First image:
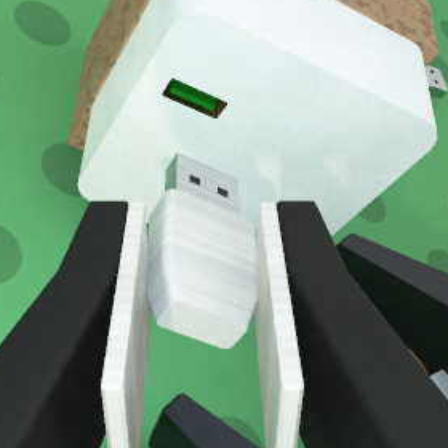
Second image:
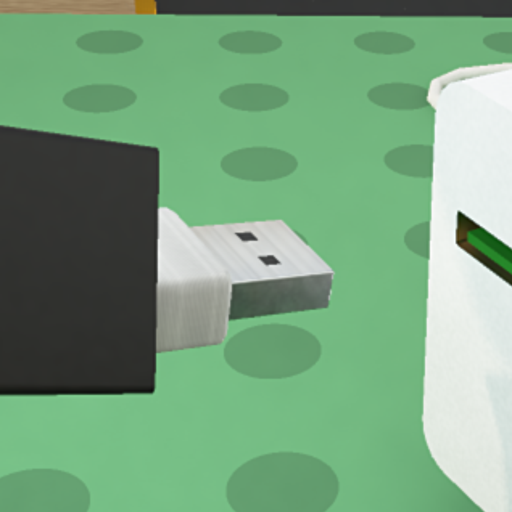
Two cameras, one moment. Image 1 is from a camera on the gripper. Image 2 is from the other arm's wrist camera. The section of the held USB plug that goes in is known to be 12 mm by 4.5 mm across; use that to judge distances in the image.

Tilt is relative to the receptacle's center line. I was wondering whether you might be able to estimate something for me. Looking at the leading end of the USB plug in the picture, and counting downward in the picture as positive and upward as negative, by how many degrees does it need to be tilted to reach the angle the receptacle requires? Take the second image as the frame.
-9°
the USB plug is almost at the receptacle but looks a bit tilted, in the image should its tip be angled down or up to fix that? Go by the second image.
its tip should be angled up.
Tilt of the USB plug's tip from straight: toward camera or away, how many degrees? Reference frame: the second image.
Away, 4°
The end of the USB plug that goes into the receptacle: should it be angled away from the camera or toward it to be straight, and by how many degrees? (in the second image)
Toward the camera, 4°
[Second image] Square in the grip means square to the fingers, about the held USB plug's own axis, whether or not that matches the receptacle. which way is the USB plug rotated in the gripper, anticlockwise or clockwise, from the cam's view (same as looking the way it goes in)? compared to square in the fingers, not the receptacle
clockwise
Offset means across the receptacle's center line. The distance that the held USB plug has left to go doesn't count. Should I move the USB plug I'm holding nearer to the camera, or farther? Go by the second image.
I should move it farther.
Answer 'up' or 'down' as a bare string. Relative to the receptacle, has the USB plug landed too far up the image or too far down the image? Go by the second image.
up
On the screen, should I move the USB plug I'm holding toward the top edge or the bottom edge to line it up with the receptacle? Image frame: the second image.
bottom
